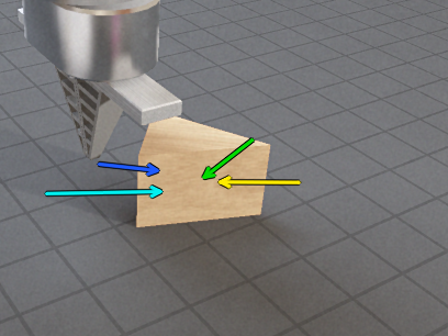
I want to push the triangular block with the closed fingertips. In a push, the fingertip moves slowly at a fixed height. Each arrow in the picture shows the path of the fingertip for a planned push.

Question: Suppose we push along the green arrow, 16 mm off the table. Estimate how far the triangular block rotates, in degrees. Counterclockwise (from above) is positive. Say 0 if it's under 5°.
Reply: -29

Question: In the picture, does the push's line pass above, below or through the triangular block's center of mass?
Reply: Below it

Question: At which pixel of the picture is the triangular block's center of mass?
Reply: (184, 171)

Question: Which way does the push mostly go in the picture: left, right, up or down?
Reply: left
